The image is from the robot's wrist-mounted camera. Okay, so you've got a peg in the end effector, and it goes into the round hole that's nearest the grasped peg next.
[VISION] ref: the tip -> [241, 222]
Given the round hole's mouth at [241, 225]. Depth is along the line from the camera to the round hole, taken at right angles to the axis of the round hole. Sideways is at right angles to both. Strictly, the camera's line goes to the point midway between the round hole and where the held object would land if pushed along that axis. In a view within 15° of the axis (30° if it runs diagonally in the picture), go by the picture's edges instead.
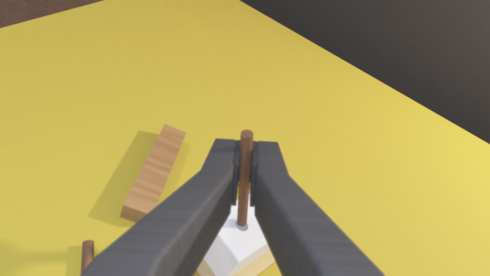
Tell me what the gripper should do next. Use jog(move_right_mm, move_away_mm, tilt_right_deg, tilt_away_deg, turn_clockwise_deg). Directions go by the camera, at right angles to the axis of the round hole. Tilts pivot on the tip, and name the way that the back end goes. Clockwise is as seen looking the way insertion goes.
jog(0.7, -0.4, 18, 11, 0)
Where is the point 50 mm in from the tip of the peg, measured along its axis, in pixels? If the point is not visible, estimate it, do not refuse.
[246, 149]
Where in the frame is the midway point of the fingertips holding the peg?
[245, 159]
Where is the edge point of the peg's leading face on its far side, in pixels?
[244, 218]
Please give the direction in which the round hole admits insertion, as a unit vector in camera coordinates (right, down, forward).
[-0.40, 0.70, 0.59]
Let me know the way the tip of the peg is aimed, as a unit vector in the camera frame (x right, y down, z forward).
[-0.04, 0.76, 0.65]
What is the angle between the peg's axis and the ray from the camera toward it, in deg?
36°
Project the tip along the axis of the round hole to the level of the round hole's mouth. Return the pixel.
[241, 223]
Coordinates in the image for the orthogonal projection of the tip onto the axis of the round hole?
[242, 223]
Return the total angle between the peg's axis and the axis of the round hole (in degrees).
21°
